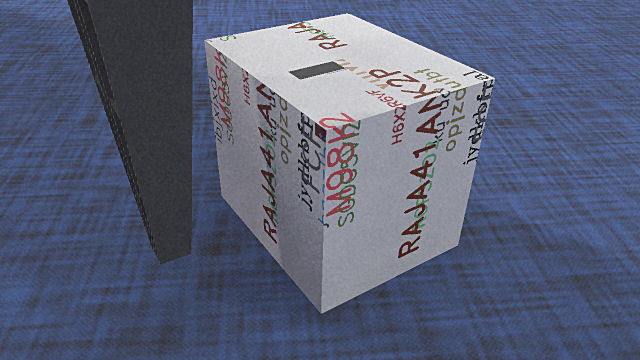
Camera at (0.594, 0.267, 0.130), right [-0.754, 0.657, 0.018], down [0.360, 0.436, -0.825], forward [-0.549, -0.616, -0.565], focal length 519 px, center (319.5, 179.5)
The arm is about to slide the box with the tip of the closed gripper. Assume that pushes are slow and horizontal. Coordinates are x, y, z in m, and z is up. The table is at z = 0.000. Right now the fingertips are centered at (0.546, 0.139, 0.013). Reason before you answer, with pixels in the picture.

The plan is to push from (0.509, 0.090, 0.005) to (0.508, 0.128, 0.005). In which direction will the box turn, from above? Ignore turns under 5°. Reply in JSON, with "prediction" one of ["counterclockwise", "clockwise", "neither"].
Center of mass: (336, 146)
Path: (196, 167) to (247, 207)
Looking along the push, its line passes 0.025 m right of the center of mass.
Pushing on the right turns it counterclockwise.
Answer: {"prediction": "counterclockwise"}
